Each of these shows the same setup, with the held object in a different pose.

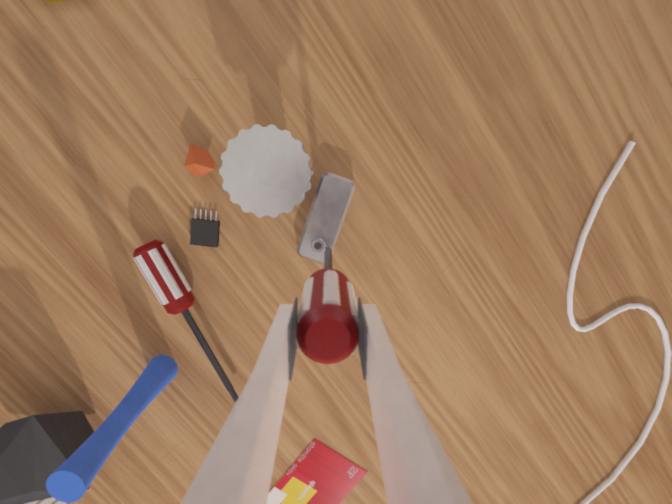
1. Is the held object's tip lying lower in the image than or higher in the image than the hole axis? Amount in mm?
Lower, 1.8 mm
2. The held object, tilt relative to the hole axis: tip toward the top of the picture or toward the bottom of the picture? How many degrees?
0°
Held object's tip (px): [328, 249]
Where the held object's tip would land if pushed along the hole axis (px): [328, 248]

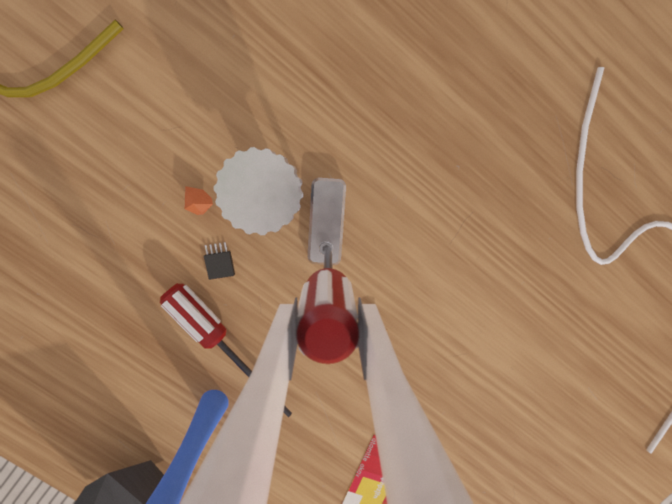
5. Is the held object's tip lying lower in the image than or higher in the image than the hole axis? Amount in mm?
Higher, 1.7 mm
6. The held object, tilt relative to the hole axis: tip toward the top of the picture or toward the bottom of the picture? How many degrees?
Up, 2°
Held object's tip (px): [328, 249]
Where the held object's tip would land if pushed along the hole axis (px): [328, 246]

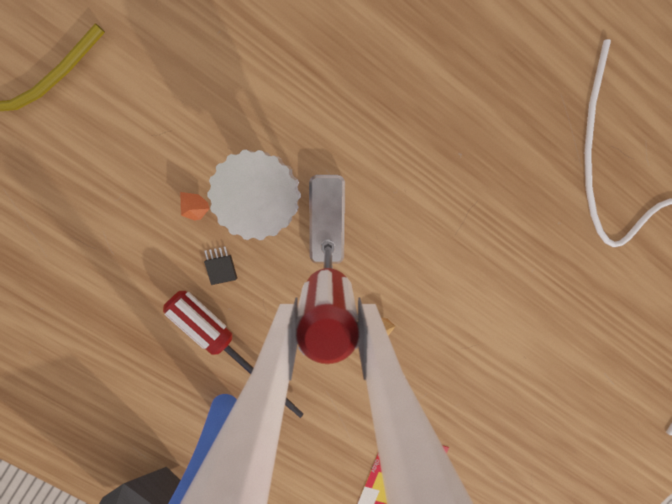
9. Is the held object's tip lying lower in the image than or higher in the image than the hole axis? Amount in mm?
0.0 mm
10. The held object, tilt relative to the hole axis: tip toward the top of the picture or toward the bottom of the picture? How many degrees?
0°
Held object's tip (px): [328, 249]
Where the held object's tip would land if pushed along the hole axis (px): [328, 247]

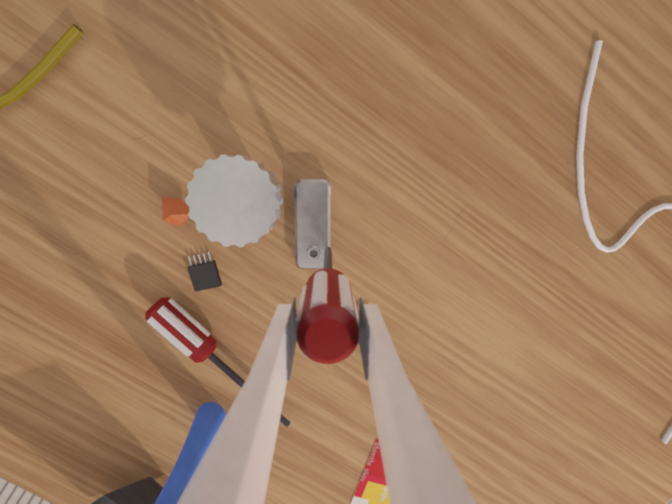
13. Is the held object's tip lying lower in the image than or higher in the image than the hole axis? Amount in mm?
Higher, 2.5 mm
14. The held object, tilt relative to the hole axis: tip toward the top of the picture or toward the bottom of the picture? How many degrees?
0°
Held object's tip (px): [328, 249]
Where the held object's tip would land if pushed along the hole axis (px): [328, 249]

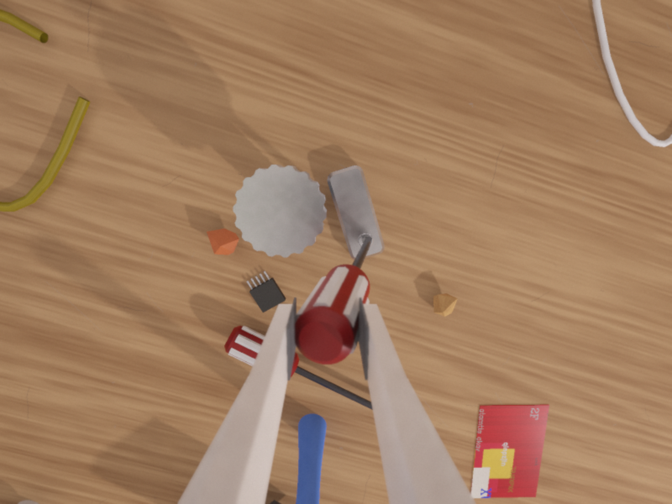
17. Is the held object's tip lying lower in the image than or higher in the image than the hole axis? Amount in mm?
Higher, 1.0 mm
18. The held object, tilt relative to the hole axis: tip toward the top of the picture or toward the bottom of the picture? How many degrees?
Up, 4°
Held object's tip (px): [369, 239]
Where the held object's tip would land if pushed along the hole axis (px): [368, 239]

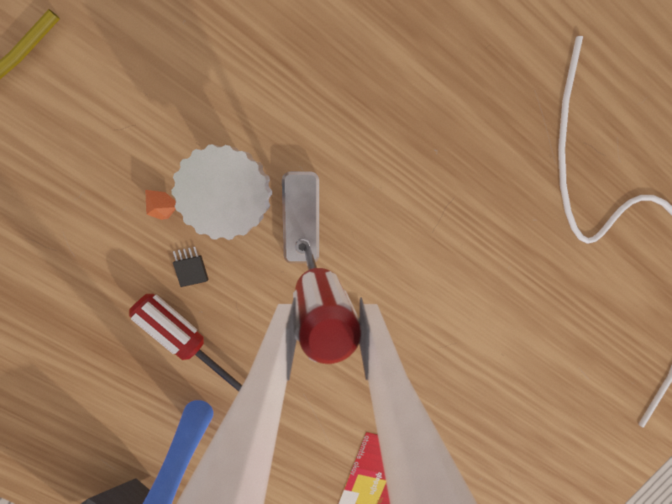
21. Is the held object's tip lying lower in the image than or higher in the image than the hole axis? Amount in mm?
Lower, 1.3 mm
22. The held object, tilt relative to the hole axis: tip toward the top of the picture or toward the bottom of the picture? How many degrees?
0°
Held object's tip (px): [307, 248]
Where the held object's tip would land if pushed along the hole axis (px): [307, 248]

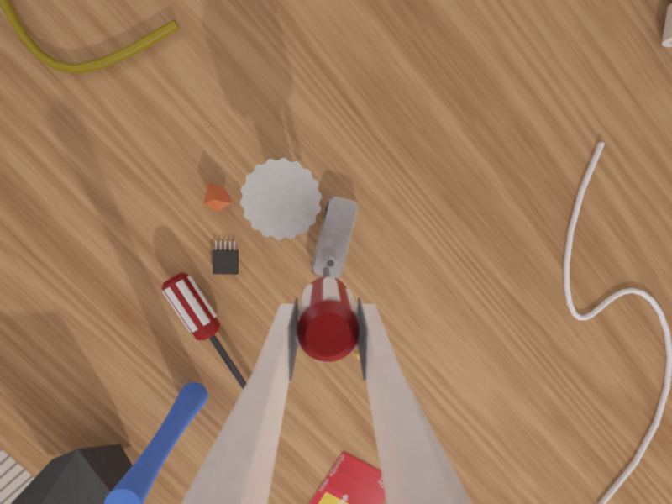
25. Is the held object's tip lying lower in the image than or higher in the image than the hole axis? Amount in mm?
Lower, 0.3 mm
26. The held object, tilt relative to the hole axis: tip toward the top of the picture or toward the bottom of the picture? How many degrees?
Down, 2°
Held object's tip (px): [325, 270]
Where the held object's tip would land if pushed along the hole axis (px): [325, 263]

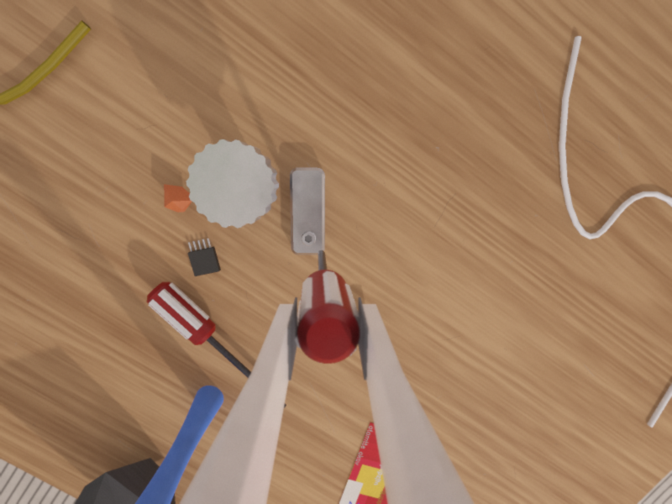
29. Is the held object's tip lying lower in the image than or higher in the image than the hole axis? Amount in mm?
Lower, 7.4 mm
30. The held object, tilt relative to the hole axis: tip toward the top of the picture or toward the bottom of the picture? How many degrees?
0°
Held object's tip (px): [321, 253]
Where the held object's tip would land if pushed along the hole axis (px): [321, 249]
